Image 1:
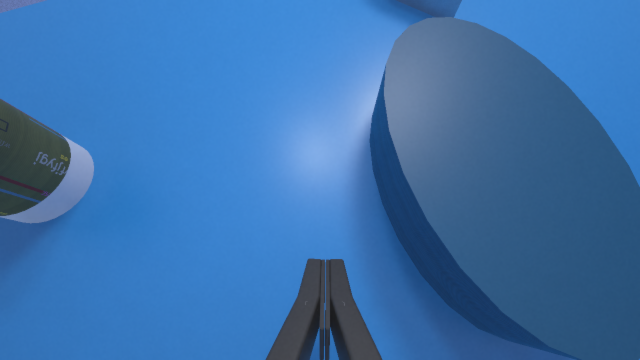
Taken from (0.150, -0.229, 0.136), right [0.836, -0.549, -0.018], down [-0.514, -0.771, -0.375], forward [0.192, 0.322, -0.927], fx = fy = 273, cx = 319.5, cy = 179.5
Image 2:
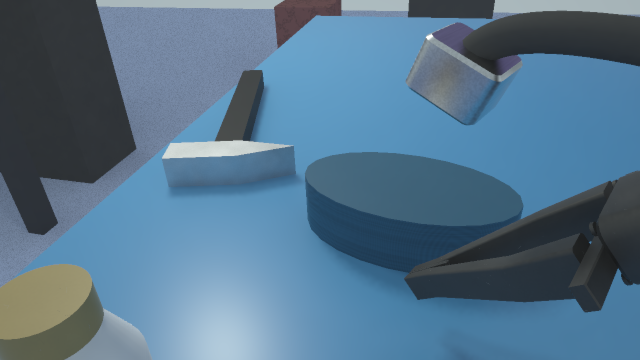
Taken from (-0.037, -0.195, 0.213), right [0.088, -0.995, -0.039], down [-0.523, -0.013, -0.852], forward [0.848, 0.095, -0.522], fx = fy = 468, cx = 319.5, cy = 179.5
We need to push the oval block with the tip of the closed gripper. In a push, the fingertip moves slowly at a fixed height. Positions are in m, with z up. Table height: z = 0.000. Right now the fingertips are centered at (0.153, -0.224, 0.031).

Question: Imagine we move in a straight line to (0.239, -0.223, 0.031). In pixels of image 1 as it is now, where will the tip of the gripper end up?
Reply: (491, 155)

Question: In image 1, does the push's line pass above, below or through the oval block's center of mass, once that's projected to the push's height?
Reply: Through it

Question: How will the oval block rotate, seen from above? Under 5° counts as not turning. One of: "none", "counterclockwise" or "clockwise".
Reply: none

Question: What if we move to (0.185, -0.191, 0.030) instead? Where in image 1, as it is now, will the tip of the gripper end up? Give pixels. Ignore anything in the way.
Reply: (344, 162)

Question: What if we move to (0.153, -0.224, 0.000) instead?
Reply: (325, 277)

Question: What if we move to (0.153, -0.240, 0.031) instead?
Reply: (351, 314)

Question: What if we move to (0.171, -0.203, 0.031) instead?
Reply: (333, 200)
